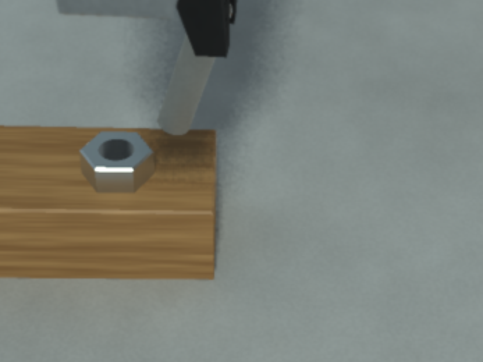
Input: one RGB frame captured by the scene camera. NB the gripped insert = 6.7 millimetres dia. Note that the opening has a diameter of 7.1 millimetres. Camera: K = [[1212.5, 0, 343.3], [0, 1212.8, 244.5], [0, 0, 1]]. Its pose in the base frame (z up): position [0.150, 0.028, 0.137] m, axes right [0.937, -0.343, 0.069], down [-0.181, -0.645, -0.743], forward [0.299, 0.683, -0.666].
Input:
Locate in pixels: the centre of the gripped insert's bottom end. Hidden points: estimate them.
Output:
[173, 123]
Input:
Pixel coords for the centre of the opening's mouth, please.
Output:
[116, 149]
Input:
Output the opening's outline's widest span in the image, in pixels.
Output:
36
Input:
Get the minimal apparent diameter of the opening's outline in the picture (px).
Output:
22
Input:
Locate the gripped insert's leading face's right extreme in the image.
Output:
[189, 125]
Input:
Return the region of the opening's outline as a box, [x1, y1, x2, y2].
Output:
[98, 138, 134, 160]
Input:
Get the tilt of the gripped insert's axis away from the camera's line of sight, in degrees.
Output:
48
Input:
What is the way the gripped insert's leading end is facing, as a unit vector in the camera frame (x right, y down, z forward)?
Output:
[-0.35, 0.64, 0.69]
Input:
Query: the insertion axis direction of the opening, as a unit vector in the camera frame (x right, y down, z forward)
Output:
[-0.07, 0.74, 0.67]
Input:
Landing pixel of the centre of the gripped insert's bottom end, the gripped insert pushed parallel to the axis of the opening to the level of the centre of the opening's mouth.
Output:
[173, 130]
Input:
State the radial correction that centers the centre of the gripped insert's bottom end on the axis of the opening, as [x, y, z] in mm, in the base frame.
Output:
[-12.4, -3.2, 0.0]
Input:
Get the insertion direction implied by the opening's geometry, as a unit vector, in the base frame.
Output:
[0.00, 0.00, -1.00]
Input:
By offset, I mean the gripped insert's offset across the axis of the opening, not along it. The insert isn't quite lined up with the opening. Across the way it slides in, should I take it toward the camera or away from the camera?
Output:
toward
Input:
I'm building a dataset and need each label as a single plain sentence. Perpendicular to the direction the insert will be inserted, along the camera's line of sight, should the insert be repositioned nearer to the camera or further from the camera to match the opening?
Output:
It should be repositioned nearer to the camera.
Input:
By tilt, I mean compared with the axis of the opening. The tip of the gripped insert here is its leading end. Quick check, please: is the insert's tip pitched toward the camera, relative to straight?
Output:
No
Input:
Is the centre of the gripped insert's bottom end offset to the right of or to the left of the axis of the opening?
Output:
Right
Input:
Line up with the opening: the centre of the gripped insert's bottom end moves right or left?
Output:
Left
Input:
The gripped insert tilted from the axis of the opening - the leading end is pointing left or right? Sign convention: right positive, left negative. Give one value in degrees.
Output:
-15
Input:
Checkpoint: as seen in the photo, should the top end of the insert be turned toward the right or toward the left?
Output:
left
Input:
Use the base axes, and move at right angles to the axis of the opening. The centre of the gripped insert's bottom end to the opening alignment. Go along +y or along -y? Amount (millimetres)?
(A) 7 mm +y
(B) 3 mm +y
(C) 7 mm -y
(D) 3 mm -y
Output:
D
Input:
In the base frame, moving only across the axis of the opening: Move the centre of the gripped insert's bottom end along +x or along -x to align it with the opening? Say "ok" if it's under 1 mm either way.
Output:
-x
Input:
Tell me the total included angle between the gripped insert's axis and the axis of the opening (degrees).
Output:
17
